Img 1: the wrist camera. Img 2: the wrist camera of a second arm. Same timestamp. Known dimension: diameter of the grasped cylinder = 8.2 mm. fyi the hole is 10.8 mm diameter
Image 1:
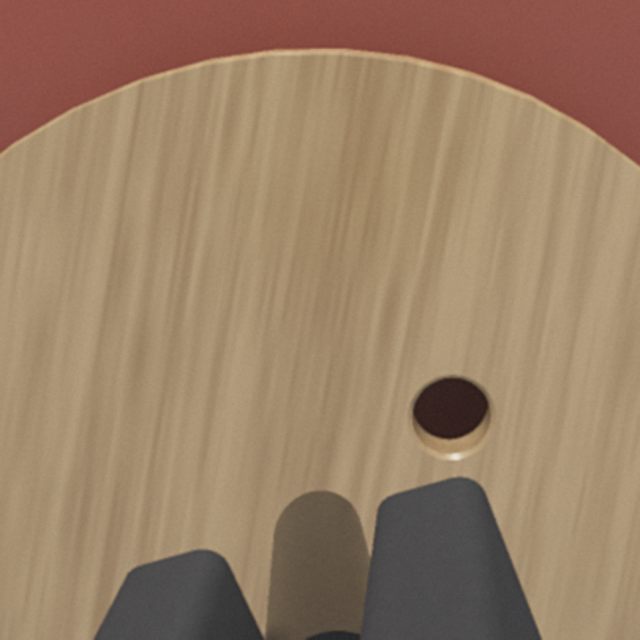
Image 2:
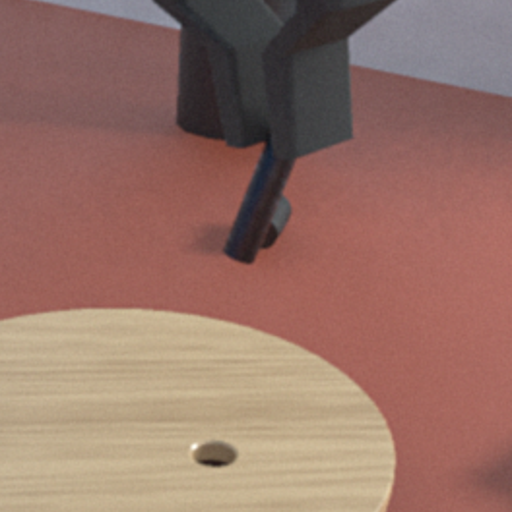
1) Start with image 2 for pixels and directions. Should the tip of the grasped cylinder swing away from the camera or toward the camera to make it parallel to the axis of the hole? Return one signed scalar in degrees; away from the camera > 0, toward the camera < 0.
0
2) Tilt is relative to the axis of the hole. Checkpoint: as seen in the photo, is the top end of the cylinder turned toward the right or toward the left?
right
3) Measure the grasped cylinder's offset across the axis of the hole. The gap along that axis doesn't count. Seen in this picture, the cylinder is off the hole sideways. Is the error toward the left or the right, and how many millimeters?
Toward the right, 2 mm
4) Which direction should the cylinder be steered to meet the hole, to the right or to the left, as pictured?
It should be steered to the left.
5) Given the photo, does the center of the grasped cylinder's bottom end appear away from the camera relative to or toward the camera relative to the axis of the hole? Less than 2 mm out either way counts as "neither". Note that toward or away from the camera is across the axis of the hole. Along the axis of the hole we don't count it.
away
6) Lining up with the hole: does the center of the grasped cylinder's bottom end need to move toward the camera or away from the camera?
toward
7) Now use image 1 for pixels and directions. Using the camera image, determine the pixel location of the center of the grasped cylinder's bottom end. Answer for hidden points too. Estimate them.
(318, 536)
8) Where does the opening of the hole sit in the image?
(451, 417)
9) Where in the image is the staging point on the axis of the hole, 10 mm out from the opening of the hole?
(455, 449)
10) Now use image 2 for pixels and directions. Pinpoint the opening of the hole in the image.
(214, 453)
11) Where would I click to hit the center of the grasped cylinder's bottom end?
(238, 255)
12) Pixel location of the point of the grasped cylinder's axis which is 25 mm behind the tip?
(276, 161)
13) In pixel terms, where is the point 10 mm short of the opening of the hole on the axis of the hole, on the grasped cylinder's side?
(216, 417)
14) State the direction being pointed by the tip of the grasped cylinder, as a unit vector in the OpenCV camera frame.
[-0.37, 0.86, 0.35]
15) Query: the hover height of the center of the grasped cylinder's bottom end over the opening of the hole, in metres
0.045 m
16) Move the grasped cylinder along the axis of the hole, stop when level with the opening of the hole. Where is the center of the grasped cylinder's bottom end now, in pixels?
(225, 419)
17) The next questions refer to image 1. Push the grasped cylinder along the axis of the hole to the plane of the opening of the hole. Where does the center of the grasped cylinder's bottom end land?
(344, 365)
